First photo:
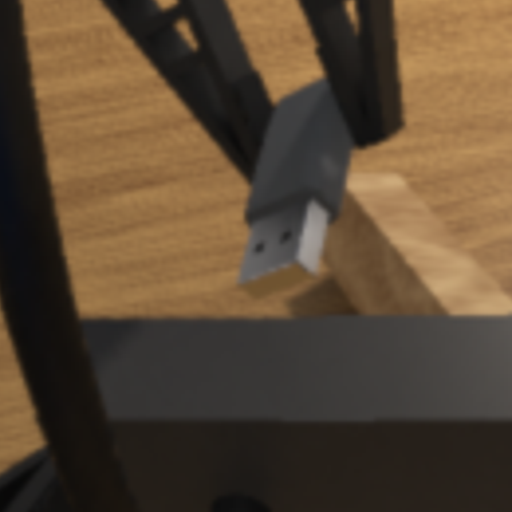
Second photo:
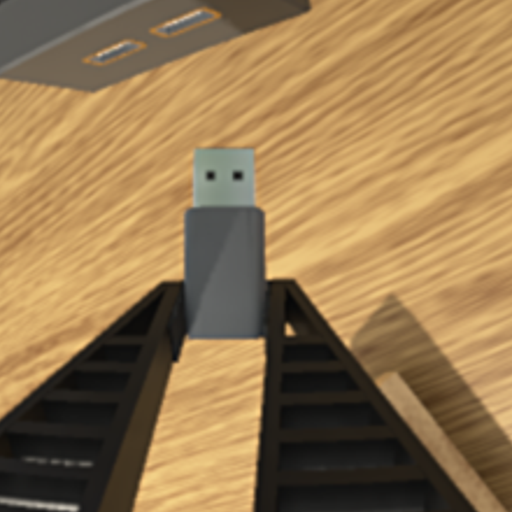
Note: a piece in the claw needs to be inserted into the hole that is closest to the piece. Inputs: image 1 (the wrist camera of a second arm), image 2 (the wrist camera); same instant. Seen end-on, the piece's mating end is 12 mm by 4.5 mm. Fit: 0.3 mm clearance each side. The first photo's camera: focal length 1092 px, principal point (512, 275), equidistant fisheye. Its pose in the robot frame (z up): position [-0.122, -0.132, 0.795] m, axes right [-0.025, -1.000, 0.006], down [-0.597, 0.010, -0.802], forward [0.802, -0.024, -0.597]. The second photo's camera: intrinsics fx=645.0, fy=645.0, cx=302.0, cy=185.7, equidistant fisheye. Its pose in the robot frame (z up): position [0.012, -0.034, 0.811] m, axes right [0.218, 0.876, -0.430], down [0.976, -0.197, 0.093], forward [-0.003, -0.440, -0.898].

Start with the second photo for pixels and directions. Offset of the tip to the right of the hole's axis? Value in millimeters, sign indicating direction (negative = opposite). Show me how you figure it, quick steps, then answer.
Tip at (224, 150), hole at (184, 22)
Gap along the axis ≈ 27.2 mm
Pushed straight in, it lands at (204, 23)
Its miss has a component of 19.2 px to the right
Scale that way ≈ 4.85 px/mm
Offset = 19.2 / 4.85 = 4.0 mm
Answer: +4.0
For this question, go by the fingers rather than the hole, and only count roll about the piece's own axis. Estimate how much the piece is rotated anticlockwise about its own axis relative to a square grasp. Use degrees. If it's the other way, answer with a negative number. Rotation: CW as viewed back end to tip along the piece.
-5
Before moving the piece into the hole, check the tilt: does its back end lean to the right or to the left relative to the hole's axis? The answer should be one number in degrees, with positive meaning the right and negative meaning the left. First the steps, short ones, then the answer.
Tip at (224, 150)
30 mm back along its center line: (225, 302)
If it were straight, that would be at (250, 300)
The difference has a component of 25.1 px to the left
At about 5.16 px/mm, that's 25.1 / 5.16 = 4.9 mm
Its back end leans asin(4.9 / 30) = 9° that way, so its tip points to the right
Answer: -9
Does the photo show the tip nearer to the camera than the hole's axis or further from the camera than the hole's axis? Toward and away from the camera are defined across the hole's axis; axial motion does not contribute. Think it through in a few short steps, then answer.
The second photo: tip at (224, 150), hole at (184, 22)
The first photo: tip at (275, 282), hole at (259, 407)
Let g be the gap along the axis, d the offset away from the second photo's camera, and s the offset to the right in the second photo
s ≈ 4.0 mm
In the second photo it looks 26.1 mm out along the axis: 0.93 g + 0.36 d - 0.01 s = 26.1
In the first photo it looks -1.0 mm across the axis (right is positive): 0.76 d - 0.65 s = -1.0
Solving: g = 27.3 mm, d = 2.1 mm
Answer: Further
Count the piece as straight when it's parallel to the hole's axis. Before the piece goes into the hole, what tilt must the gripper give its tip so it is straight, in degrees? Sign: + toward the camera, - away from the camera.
+6°
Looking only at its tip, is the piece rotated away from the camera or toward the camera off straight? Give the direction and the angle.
Away from the camera, 6°
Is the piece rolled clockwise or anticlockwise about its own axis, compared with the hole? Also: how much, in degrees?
Clockwise, 32 degrees
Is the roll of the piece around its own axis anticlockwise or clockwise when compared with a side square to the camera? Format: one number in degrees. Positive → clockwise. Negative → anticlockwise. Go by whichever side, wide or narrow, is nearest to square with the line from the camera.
-2
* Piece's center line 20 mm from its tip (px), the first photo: (299, 178)
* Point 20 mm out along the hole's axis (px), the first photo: (279, 296)
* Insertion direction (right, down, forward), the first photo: [0.02, 0.67, -0.74]
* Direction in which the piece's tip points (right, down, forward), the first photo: [-0.05, 0.79, -0.61]
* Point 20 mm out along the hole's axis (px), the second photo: (198, 116)
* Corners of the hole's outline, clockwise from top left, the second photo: (153, 30), (202, 9), (217, 15), (168, 35)
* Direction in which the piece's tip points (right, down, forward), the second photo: [-0.03, -0.98, 0.21]
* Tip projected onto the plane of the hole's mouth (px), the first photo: (247, 428)
